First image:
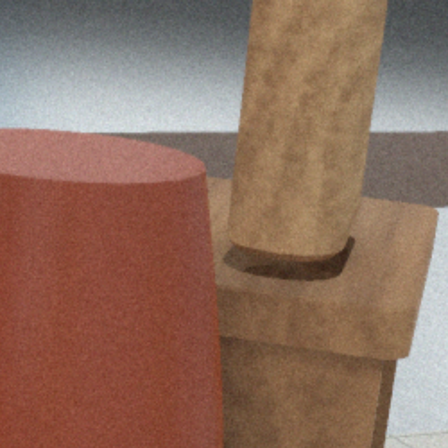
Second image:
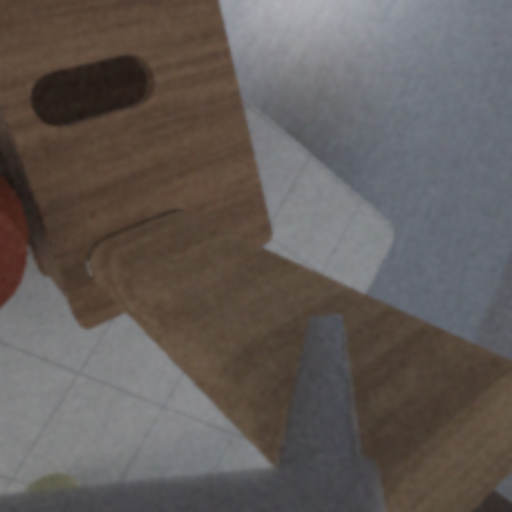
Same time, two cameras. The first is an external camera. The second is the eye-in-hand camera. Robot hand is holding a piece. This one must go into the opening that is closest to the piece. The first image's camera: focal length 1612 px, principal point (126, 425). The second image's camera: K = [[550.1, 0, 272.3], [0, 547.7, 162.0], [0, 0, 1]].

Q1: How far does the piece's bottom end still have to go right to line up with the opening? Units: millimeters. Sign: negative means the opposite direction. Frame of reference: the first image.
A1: 0
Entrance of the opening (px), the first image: (291, 249)
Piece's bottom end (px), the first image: (293, 232)
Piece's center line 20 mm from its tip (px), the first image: (309, 105)
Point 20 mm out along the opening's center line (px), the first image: (307, 122)
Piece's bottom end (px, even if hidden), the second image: (146, 247)
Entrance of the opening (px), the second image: (143, 245)
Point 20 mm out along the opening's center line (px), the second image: (165, 260)
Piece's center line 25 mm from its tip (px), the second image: (174, 266)
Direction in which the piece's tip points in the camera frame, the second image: [-0.55, -0.12, 0.83]
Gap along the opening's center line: 3 mm
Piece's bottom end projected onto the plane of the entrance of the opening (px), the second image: (143, 245)
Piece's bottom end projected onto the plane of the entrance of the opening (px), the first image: (291, 249)
